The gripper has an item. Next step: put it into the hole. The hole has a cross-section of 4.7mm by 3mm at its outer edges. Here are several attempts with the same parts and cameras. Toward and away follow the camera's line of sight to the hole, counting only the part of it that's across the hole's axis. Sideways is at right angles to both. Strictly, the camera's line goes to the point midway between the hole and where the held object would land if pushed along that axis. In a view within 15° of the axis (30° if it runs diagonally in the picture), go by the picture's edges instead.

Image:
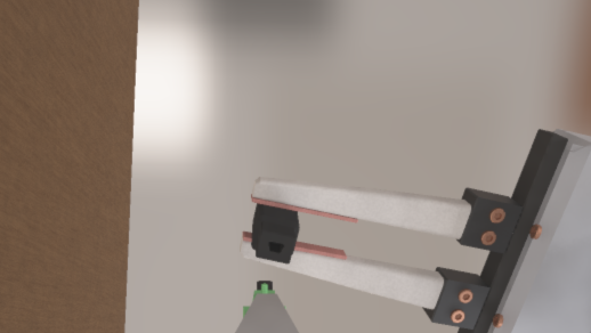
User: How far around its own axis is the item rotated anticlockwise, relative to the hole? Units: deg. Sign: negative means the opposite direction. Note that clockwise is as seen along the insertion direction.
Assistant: 13.0
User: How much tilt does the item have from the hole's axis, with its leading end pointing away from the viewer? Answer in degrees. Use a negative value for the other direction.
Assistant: 0.0

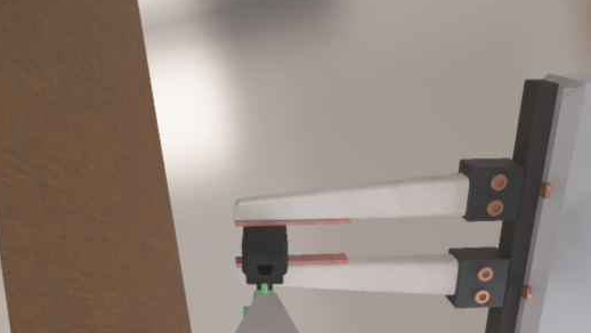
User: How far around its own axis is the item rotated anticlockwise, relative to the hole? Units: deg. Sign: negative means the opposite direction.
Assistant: 0.0
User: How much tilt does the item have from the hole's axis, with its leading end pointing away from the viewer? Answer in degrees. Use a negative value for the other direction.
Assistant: 0.0

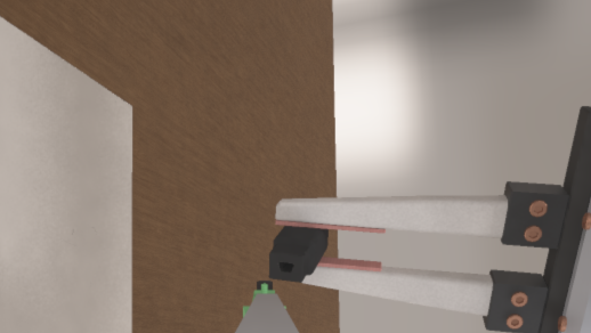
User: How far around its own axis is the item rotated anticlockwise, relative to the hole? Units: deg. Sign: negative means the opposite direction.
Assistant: 1.4

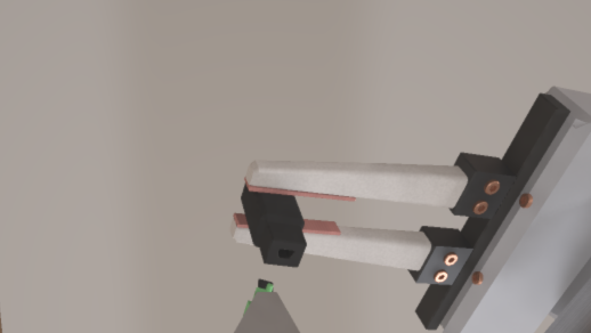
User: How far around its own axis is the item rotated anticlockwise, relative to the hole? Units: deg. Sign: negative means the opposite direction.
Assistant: -2.0
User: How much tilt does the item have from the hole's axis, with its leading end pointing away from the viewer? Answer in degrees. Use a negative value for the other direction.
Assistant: 20.3

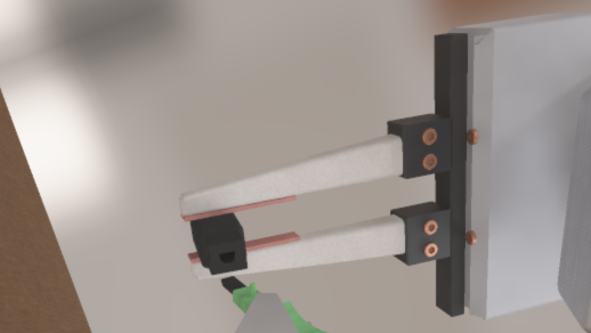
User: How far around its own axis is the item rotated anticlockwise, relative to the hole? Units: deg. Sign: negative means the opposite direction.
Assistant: -6.5
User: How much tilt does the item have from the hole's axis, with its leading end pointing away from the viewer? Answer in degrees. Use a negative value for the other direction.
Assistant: -15.9

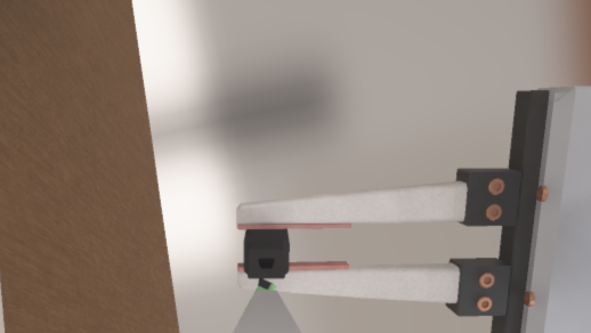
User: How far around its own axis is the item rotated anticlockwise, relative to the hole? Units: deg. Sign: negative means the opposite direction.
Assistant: -26.3
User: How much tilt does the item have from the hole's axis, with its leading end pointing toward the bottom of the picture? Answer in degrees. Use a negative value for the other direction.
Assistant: -8.1
